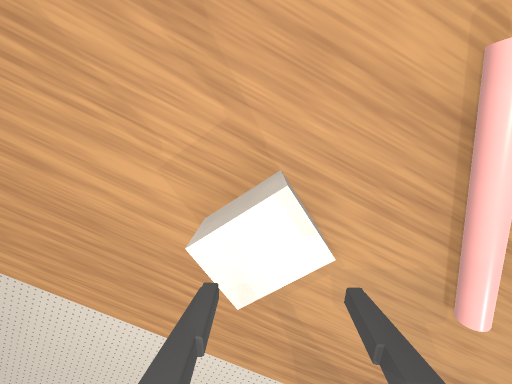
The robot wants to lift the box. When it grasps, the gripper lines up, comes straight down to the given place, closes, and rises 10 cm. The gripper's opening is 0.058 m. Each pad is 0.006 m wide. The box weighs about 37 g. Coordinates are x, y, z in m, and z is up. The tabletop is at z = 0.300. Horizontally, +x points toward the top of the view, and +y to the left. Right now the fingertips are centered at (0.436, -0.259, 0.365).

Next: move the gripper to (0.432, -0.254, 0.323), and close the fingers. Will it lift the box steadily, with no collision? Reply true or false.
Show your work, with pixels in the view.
Open fingertips: (224, 247) and (311, 249)
Their height above the table: 0.023 m
Way in: a finger hits the box at (216, 258).
Answer: false

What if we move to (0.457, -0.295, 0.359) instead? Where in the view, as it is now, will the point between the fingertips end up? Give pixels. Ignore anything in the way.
(361, 245)

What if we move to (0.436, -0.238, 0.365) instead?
(237, 291)

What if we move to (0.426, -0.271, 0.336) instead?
(296, 269)

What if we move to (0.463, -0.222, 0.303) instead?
(223, 194)

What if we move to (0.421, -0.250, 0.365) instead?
(261, 316)

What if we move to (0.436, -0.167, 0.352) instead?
(107, 269)

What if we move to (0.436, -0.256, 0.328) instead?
(272, 248)
